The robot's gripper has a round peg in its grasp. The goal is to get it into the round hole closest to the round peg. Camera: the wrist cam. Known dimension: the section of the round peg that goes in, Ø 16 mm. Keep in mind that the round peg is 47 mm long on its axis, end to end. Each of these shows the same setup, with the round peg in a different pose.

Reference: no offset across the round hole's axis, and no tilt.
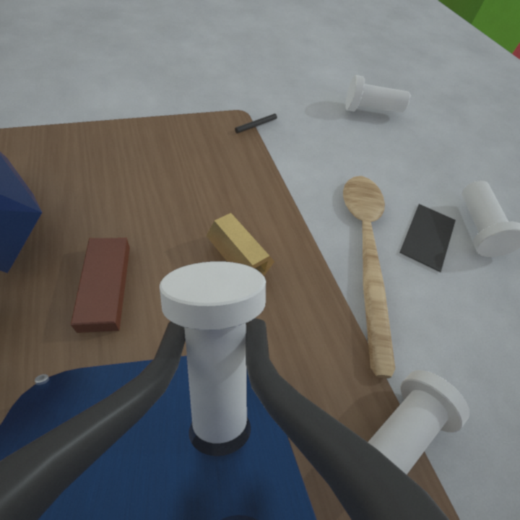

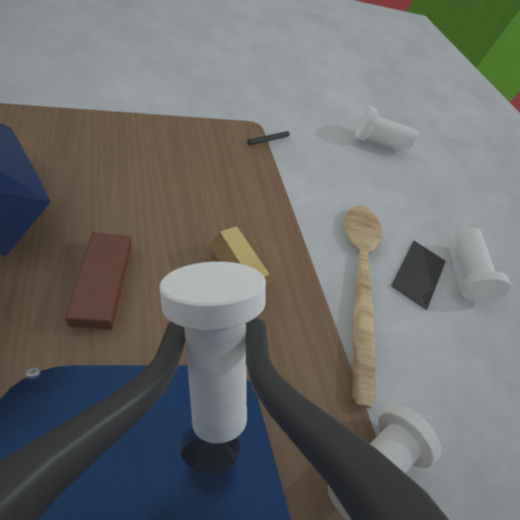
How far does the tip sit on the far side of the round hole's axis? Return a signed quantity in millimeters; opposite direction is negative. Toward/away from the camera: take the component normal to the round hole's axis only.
0.0
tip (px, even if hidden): (219,422)

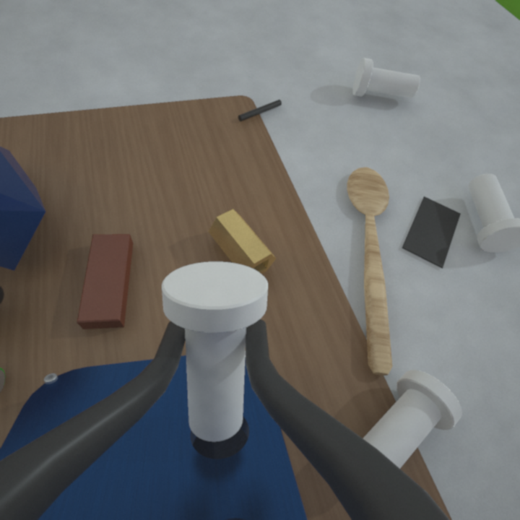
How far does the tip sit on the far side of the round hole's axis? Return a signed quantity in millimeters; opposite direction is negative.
-2.3
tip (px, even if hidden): (216,420)

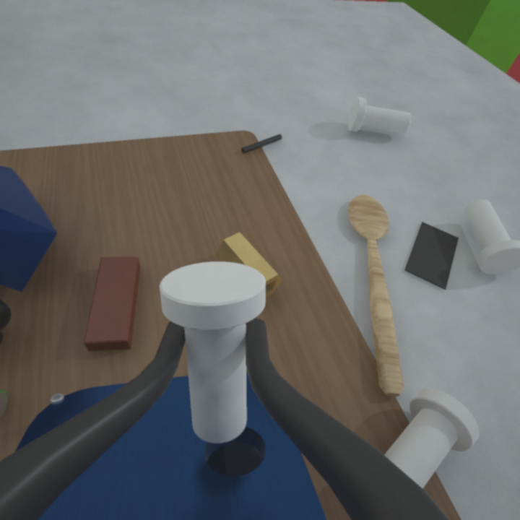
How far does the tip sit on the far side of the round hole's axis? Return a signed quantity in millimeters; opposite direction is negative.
1.2
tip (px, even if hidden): (219,422)

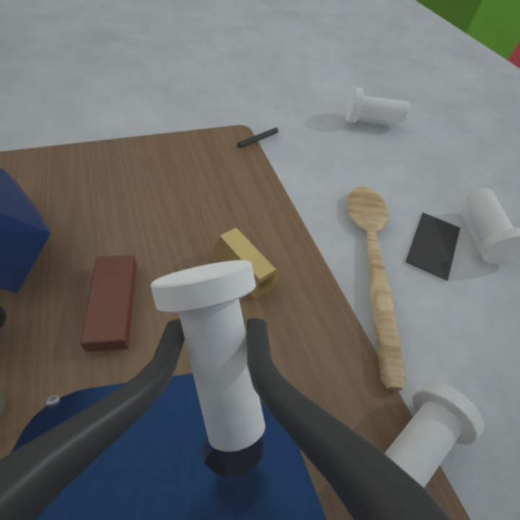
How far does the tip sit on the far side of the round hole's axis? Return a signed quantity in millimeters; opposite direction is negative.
-4.3
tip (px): (237,433)

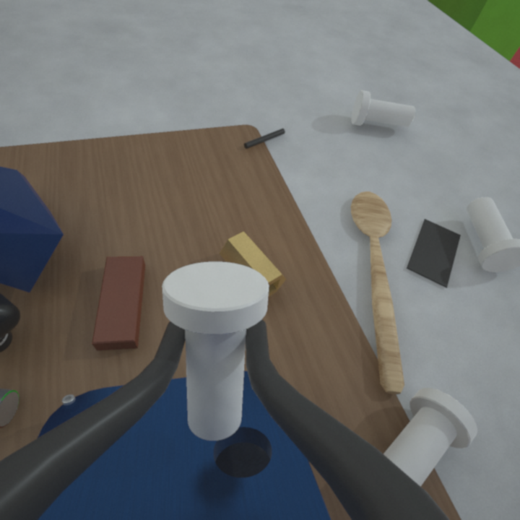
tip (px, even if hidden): (214,419)

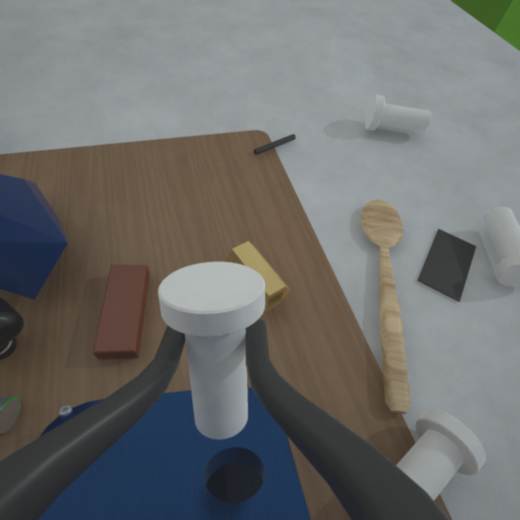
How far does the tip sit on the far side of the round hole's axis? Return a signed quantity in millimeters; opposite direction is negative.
5.3
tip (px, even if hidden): (221,417)

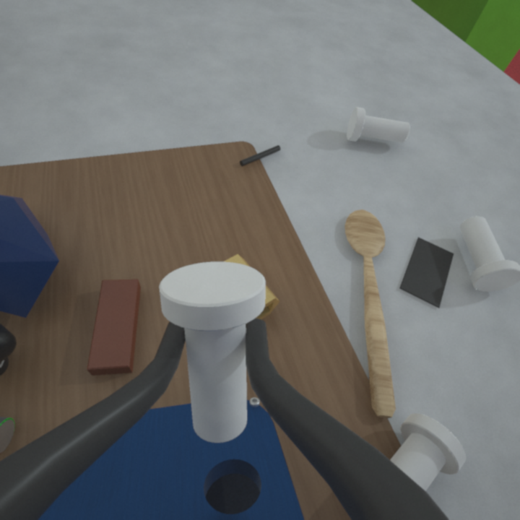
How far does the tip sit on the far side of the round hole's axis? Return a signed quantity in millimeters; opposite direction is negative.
1.2
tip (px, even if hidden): (220,421)
